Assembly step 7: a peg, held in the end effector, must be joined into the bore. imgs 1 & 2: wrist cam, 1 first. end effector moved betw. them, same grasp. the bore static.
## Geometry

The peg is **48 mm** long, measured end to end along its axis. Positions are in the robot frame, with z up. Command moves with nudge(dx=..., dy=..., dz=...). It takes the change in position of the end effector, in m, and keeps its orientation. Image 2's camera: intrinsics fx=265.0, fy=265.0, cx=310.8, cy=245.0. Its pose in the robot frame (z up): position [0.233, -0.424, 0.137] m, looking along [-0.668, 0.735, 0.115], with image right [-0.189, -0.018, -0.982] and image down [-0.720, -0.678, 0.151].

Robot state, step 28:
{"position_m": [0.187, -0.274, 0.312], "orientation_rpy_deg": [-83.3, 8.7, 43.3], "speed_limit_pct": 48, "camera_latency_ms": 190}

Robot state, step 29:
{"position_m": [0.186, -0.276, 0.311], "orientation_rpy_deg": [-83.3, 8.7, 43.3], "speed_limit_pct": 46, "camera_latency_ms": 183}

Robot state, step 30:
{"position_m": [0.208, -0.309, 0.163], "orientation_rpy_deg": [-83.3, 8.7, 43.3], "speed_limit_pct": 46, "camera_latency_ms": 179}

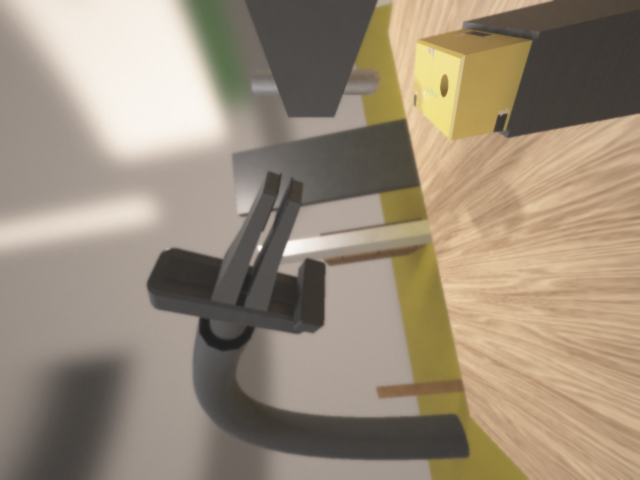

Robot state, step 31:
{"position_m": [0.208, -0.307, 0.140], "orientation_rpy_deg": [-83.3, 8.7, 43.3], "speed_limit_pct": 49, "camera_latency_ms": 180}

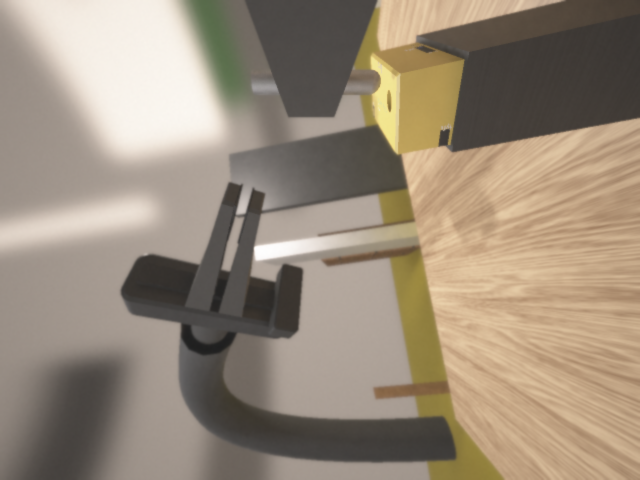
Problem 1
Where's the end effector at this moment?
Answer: [0.208, -0.307, 0.140]

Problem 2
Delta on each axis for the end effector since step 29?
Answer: [0.022, -0.031, -0.171]

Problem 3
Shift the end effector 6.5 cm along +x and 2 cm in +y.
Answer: nudge(dx=0.065, dy=0.020, dz=0.000)
